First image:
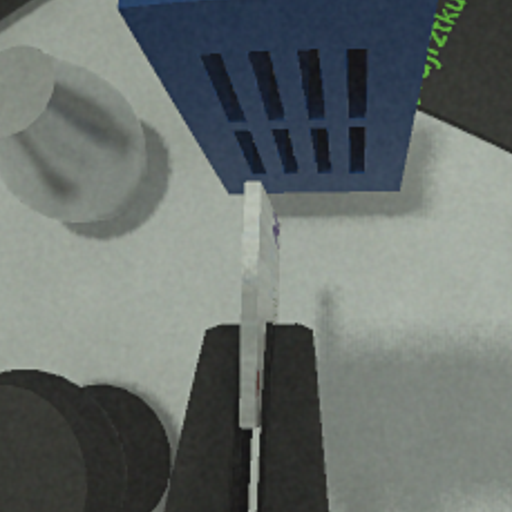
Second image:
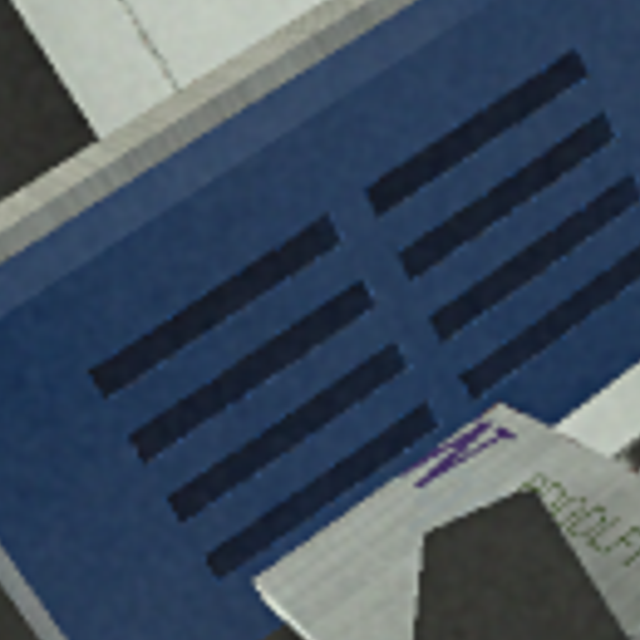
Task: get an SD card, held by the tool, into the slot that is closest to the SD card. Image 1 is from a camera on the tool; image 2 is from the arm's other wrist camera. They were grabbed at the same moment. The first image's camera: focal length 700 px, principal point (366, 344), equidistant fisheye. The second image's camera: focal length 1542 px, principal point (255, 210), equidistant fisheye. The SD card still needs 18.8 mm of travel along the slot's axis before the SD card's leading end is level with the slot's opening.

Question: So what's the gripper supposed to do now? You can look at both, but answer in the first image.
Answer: It's lined up and straight, so guide it straight in.
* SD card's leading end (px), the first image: (264, 204)
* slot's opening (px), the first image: (268, 89)
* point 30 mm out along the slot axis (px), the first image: (263, 279)
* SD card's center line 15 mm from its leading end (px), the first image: (262, 305)
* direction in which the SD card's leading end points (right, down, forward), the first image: [0.00, -1.00, 0.07]
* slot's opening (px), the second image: (291, 432)
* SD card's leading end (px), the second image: (383, 499)
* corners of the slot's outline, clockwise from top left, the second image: (167, 498), (395, 341), (409, 367), (183, 524)
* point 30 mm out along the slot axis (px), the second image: (450, 547)
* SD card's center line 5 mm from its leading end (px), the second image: (413, 520)
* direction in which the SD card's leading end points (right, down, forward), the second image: [-0.37, -0.15, 0.91]
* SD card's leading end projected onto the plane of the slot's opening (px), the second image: (291, 432)
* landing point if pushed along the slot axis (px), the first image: (268, 89)
